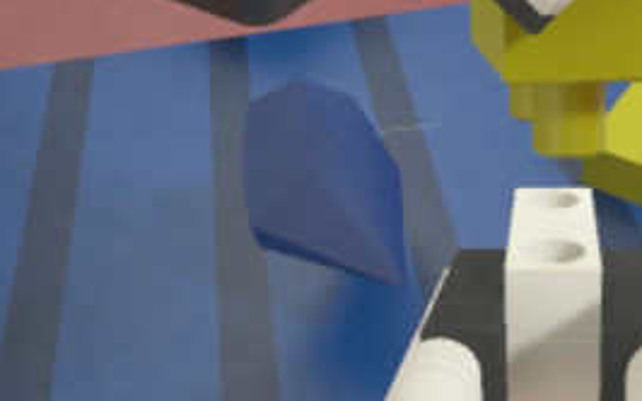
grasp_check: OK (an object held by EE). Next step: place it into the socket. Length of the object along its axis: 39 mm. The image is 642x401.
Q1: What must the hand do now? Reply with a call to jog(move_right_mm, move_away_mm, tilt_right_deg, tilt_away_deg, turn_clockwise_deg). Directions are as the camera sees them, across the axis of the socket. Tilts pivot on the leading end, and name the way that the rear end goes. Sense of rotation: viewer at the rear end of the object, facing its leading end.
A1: jog(0.1, 12.7, 0, -2, 10)

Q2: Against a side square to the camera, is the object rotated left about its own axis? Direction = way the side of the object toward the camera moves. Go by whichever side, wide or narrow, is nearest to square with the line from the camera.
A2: no
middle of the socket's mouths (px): [553, 223]
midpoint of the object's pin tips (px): [552, 132]
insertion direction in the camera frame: [0.01, 0.95, 0.32]
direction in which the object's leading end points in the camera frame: [0.01, 0.96, 0.28]
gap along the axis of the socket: 17.4 mm
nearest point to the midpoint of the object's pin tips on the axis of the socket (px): [553, 111]
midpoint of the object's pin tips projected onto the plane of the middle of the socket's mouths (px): [552, 254]
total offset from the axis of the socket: 12.7 mm
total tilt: 2 degrees
